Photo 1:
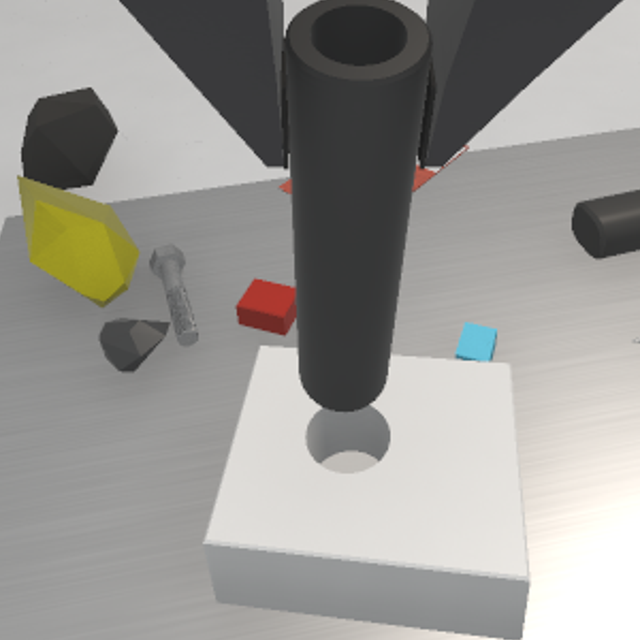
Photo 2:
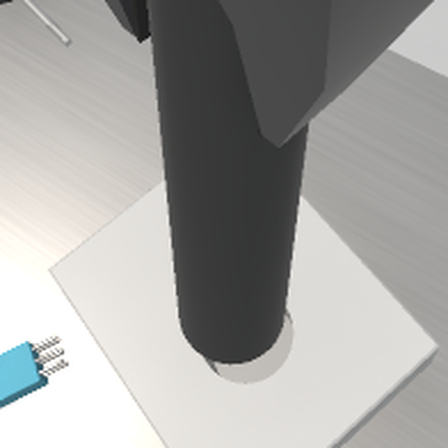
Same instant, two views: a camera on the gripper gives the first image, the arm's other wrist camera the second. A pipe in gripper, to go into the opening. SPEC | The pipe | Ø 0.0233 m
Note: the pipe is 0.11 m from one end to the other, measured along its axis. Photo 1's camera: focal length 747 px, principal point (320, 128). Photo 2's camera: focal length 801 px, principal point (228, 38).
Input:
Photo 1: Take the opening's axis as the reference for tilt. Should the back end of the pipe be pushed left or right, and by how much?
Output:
Left, 3°
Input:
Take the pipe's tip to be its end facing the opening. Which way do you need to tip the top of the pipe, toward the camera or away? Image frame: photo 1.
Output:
away
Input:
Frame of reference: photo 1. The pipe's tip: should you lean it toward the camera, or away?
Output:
toward
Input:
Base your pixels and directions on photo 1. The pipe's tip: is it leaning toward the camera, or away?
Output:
away
